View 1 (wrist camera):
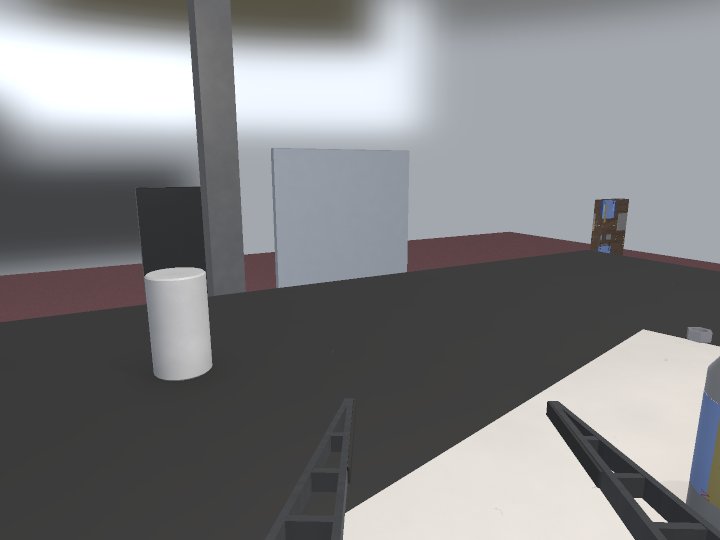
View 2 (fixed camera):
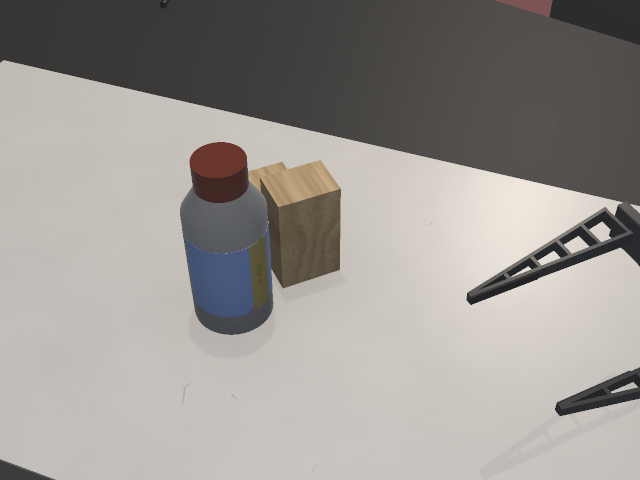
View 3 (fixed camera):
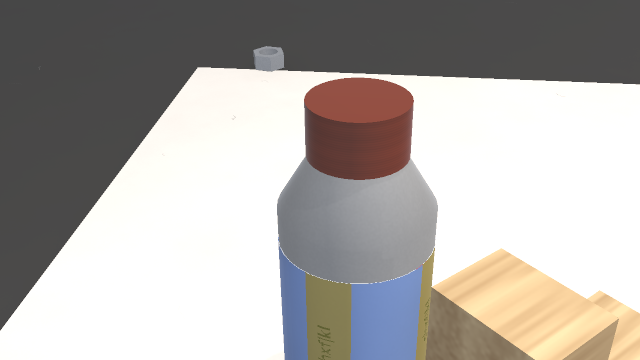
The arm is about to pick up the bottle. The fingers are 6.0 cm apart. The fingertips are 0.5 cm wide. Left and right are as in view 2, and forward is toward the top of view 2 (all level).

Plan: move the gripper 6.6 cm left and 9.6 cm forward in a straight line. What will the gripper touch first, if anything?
Nothing
